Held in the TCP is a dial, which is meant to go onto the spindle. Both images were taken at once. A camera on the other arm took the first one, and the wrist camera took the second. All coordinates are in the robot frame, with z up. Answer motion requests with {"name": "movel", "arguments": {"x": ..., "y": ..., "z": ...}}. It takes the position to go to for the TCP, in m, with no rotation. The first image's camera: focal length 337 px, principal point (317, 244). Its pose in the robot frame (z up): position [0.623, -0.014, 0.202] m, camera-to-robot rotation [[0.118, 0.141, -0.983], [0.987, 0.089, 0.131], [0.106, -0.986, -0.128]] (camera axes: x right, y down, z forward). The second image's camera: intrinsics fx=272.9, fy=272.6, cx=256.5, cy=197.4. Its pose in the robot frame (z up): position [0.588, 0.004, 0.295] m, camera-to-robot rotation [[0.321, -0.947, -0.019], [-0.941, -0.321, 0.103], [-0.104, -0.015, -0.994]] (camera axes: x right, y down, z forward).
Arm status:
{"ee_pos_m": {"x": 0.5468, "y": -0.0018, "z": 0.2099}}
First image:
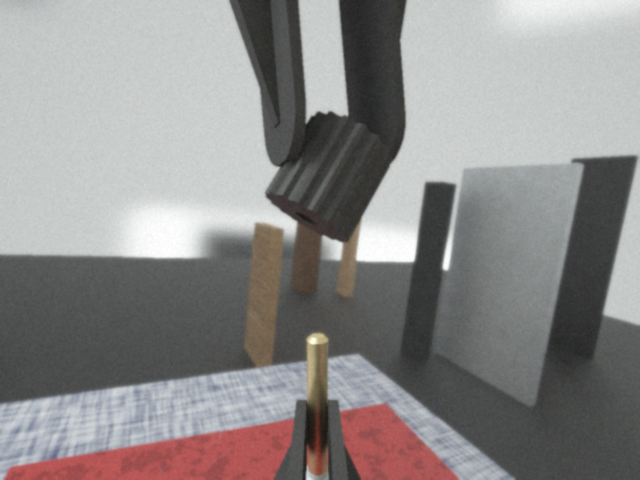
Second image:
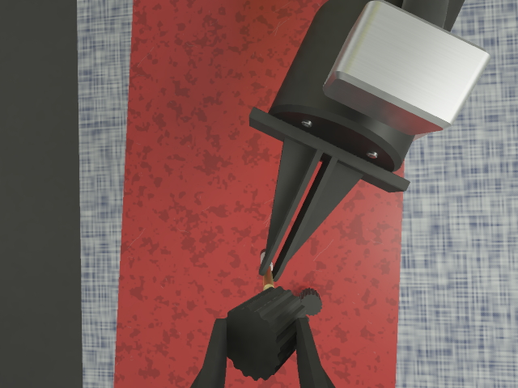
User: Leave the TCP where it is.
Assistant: {"name": "movel", "arguments": {"x": 0.5468, "y": -0.0018, "z": 0.2099}}
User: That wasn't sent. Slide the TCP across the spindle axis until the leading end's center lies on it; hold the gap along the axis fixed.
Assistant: {"name": "movel", "arguments": {"x": 0.5444, "y": 0.0010, "z": 0.2102}}
